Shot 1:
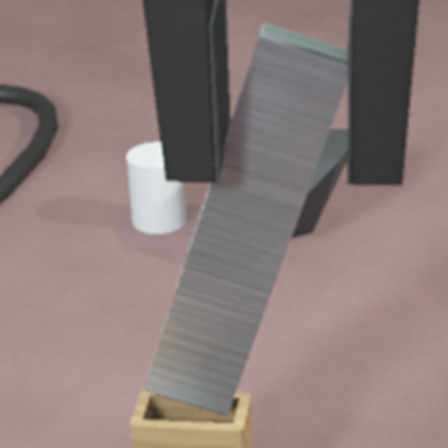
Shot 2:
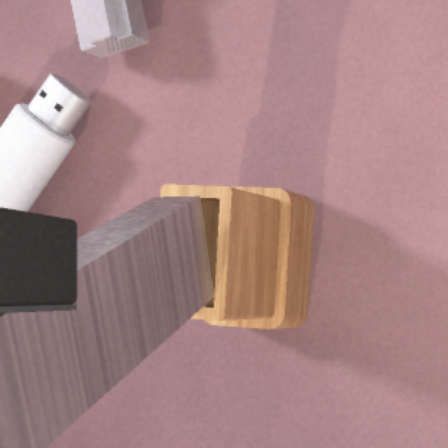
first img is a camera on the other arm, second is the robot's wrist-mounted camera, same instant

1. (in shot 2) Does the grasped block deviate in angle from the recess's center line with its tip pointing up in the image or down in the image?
up
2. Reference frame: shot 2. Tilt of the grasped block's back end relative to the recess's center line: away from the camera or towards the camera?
towards
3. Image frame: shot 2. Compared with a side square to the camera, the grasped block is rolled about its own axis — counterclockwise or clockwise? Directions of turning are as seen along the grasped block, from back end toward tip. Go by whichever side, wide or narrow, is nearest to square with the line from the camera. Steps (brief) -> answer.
Across its tip, its midline runs from [178, 199] to [192, 292]
Square to the camera, that would run from [154, 206] to [215, 285]
So it's rolled about 32° clockwise
Answer: clockwise
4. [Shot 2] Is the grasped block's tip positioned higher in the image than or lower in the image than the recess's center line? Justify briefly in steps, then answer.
Tip at [185, 246], recess at [192, 251]
Gap along the axis ≈ 3.1 mm
Pushed straight in, it lands at [194, 247]
Its miss has a component of 4.3 px up in the image
Scale that way ≈ 5.99 px/mm
Offset = 4.3 / 5.99 = 0.7 mm
Answer: higher
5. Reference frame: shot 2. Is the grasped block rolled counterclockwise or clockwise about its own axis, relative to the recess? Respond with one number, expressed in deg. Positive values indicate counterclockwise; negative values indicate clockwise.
3
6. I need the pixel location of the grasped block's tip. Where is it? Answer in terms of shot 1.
[187, 394]
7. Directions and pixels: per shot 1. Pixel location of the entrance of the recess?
[191, 409]
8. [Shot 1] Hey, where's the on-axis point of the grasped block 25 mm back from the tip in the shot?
[224, 287]
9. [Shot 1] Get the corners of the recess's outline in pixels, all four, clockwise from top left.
[149, 394], [239, 398], [233, 424], [141, 420]
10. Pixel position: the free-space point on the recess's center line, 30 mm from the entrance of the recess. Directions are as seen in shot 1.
[181, 278]
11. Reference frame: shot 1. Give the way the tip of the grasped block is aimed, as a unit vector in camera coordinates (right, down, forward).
[-0.30, 0.85, 0.44]
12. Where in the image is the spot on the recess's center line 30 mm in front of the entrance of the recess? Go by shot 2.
[83, 241]
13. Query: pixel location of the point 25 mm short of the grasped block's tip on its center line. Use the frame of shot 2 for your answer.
[115, 296]
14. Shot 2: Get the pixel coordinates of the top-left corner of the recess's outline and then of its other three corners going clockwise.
[171, 196], [220, 198], [213, 307], [165, 304]
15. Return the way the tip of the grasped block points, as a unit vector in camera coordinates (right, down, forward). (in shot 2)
[0.13, -0.32, 0.94]
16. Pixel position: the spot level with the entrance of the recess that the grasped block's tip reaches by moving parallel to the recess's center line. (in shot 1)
[188, 407]
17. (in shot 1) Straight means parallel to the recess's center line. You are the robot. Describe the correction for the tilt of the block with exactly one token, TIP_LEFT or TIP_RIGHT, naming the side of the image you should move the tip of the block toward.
TIP_RIGHT
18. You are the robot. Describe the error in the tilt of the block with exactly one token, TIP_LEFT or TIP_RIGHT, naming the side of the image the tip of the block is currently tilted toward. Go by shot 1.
TIP_LEFT
